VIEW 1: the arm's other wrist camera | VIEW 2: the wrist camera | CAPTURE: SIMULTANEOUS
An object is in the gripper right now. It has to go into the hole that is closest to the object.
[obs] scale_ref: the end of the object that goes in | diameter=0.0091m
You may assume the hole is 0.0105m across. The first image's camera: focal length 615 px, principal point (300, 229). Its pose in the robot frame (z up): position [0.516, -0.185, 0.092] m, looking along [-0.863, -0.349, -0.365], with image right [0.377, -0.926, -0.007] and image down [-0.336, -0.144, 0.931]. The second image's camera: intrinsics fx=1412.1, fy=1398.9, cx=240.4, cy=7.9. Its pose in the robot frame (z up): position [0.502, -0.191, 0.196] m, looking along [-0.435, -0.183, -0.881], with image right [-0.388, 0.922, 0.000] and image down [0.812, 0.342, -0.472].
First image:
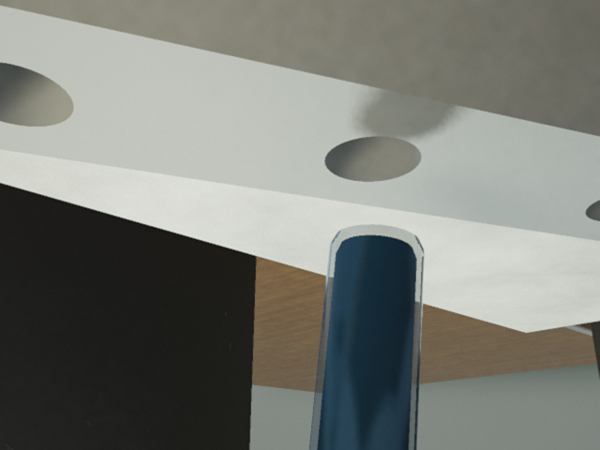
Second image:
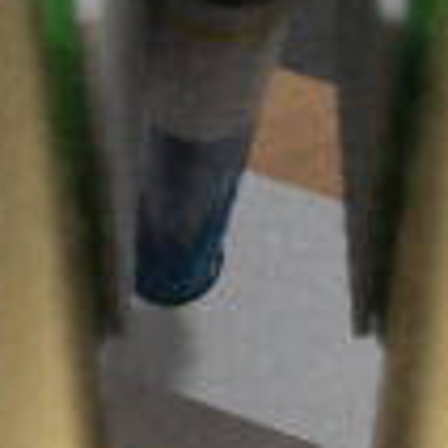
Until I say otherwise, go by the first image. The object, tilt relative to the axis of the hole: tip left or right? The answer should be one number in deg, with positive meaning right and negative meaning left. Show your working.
Tip at (377, 240)
10 mm back along its center line: (370, 342)
If it were straight, that would be at (381, 343)
The difference has a component of 11.3 px left
At about 11.02 px/mm, that's 11.3 / 11.02 = 1.0 mm
Its tail end leans asin(1.0 / 10) = 6° that way, so its tip points right
=> +6

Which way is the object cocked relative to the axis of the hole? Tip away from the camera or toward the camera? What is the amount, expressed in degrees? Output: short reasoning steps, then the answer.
If it were straight, the object would be seen about 70° from end-on
It's seen about 69° from end-on
Its tail end leans 70 - 69 = 1° toward the camera, so its tip points away from the camera
=> Away, 1°

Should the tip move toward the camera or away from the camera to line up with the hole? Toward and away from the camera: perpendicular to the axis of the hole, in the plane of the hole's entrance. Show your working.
The first image: tip at (377, 240), hole at (372, 160)
The second image: tip at (168, 254), hole at (171, 256)
Let g be the gap along the axis, d the offset away from the first image's camera, and s the offset to the right in the first image
s ≈ 0.1 mm
In the first image it looks 7.7 mm out along the axis: 0.89 g + 0.46 d = 7.7
In the second image it looks 0.2 mm out along the axis: 0.31 g + 0.95 d + 0.04 s = 0.2
Solving: g = 10.3 mm, d = -3.1 mm
=> Away
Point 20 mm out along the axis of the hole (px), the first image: (380, 344)
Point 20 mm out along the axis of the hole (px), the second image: (161, 184)
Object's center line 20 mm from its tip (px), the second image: (183, 176)
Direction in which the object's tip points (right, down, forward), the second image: [-0.10, 0.47, 0.88]
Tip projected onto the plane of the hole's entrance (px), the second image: (173, 288)
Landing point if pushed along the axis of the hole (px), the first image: (373, 145)

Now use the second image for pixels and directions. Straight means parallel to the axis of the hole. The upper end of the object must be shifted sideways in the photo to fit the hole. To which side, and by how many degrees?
Left, 6°
